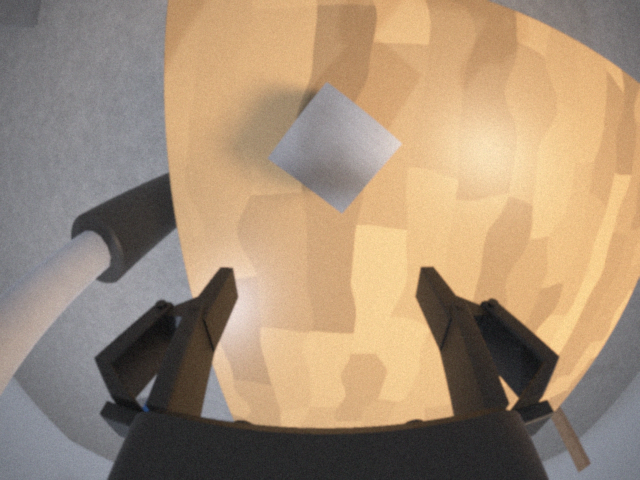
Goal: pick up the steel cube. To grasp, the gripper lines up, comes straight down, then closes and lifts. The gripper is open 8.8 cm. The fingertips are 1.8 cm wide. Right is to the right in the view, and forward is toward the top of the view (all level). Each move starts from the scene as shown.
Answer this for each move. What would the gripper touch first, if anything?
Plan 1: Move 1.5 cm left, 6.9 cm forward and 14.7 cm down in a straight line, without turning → The steel cube
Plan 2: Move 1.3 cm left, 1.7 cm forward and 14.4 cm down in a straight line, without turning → The table
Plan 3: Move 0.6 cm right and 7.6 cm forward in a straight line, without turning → Nothing
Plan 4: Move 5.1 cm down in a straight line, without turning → Nothing
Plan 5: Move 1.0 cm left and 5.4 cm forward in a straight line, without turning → Nothing
